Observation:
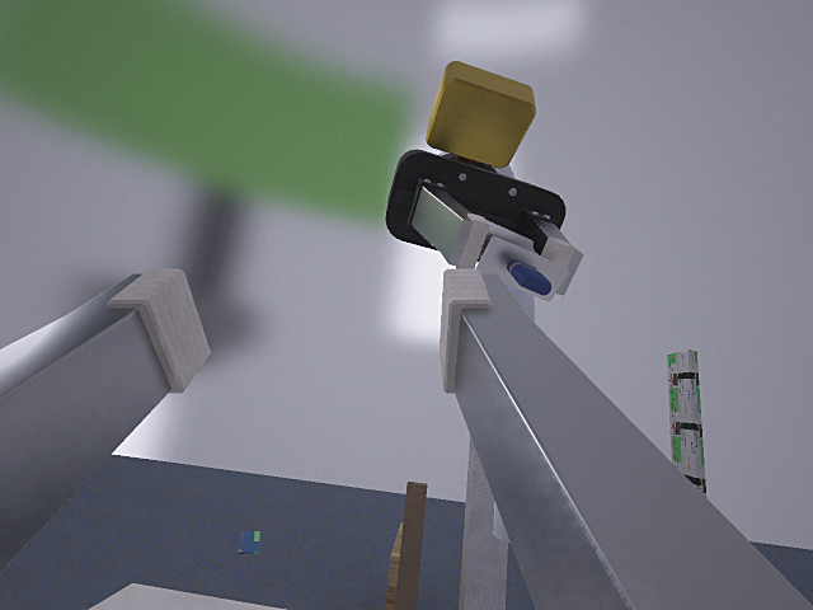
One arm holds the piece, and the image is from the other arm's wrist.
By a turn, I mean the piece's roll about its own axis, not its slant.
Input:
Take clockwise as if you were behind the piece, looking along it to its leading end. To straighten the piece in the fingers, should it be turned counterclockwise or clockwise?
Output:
clockwise
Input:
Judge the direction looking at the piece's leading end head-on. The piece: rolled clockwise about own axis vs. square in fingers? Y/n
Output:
yes
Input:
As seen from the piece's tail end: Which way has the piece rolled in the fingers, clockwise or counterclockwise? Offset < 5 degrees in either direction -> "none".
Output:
counterclockwise
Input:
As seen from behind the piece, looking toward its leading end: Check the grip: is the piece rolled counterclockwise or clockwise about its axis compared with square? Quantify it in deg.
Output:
7 degrees counterclockwise
